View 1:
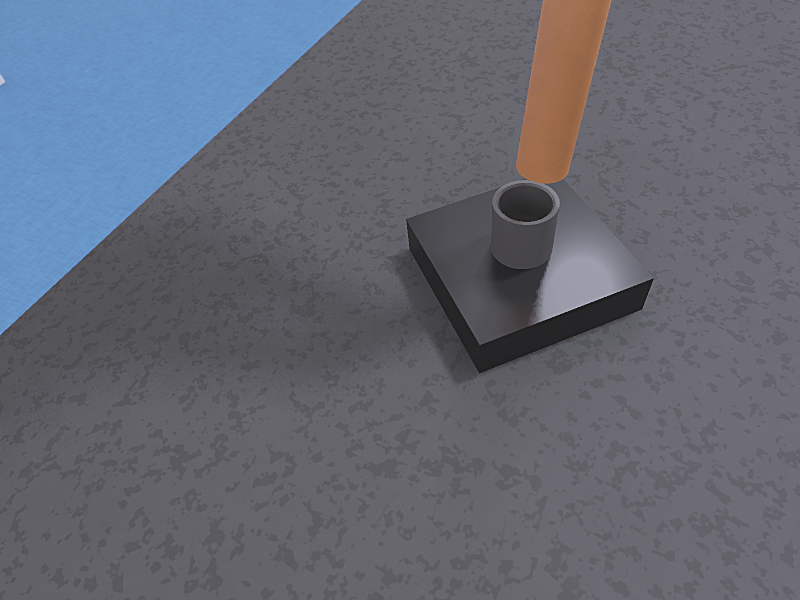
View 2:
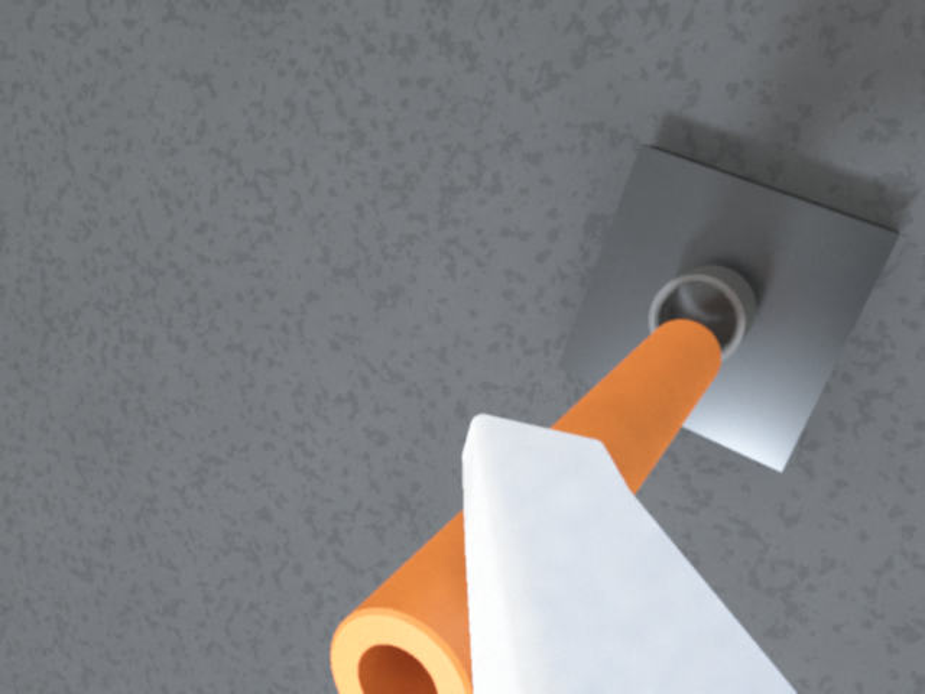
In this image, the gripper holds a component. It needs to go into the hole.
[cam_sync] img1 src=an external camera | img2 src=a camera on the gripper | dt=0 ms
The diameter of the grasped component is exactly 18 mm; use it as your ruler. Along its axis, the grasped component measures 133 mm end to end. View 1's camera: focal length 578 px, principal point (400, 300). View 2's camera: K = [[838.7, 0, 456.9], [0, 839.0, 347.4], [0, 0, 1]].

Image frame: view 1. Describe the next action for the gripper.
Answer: Swing the component's tail end 4 deg to the left and 2 deg nearer to the camera, pivoting on its tip. Shift the component 4 mm to the left and 5 mm nearer to the camera. Then guide it straight in.
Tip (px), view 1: (542, 167)
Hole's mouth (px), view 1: (525, 201)
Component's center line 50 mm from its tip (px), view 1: (572, 20)
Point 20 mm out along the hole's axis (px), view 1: (530, 156)
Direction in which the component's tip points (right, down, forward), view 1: [0.02, 0.65, 0.76]
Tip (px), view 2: (683, 355)
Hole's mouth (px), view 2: (695, 321)
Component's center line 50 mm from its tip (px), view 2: (623, 425)
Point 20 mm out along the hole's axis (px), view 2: (679, 335)
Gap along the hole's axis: 12 mm
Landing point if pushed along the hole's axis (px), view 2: (692, 346)
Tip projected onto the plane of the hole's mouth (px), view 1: (539, 193)
